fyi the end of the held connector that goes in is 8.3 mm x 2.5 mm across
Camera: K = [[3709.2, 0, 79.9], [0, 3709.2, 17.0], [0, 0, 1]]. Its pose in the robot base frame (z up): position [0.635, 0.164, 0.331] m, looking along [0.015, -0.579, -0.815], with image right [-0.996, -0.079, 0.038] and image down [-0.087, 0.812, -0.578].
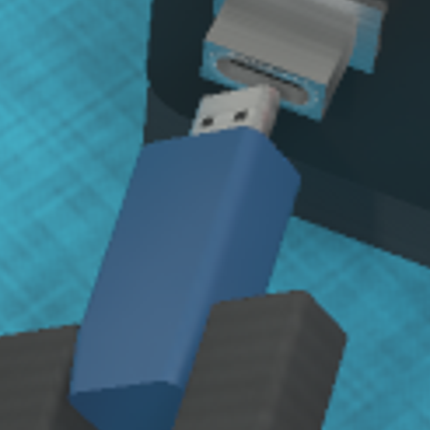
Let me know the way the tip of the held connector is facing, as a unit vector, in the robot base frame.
[-0.20, -0.98, -0.01]
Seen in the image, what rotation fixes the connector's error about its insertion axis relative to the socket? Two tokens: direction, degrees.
clockwise 39
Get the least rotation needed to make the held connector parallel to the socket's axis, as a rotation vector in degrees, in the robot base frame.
[0, 0, -7]
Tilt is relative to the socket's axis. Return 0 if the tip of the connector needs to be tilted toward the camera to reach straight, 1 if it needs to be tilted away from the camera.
0
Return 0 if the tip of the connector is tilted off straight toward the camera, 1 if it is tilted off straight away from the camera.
1
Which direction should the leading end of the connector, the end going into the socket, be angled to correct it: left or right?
right
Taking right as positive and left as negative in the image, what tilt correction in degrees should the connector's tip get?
7°
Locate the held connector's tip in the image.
(241, 97)
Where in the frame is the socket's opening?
(262, 80)
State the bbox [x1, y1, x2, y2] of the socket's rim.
[216, 57, 310, 103]
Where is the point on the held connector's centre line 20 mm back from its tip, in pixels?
(181, 283)
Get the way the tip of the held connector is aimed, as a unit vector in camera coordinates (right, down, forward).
[0.28, -0.77, 0.57]
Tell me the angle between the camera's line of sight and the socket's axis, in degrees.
57
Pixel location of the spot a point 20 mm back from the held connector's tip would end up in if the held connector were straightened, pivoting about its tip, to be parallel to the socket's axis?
(153, 275)
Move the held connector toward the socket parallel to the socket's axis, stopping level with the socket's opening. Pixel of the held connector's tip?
(250, 79)
